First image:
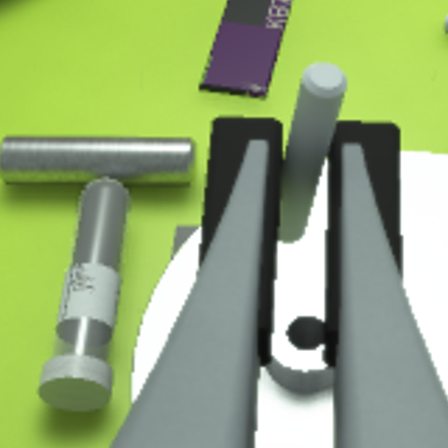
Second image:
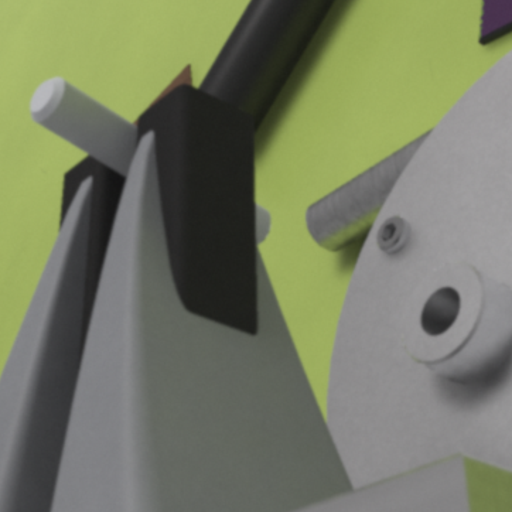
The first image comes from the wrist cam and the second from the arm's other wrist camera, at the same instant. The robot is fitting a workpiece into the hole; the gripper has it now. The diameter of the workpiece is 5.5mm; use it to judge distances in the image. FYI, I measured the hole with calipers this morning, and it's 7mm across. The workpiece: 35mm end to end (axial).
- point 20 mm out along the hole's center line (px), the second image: (329, 247)
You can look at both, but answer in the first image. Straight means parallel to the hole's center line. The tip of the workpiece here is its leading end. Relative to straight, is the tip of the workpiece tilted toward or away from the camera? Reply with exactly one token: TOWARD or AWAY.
AWAY
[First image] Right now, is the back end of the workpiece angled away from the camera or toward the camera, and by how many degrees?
Toward the camera, 4 degrees
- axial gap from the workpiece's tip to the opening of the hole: 28.5 mm
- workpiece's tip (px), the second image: (258, 231)
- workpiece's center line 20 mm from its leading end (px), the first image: (307, 149)
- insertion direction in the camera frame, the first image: [-0.04, 0.66, 0.75]
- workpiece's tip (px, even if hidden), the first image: (286, 230)
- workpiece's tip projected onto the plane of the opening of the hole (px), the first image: (285, 333)
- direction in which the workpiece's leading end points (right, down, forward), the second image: [0.70, 0.46, 0.55]
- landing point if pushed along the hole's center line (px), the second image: (420, 321)
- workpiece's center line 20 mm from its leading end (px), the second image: (141, 158)
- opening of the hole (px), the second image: (440, 311)
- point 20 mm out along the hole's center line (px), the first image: (309, 264)
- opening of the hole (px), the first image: (306, 332)
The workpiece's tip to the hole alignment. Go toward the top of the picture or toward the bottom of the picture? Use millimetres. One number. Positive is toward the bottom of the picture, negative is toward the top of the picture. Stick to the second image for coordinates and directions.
-2.5
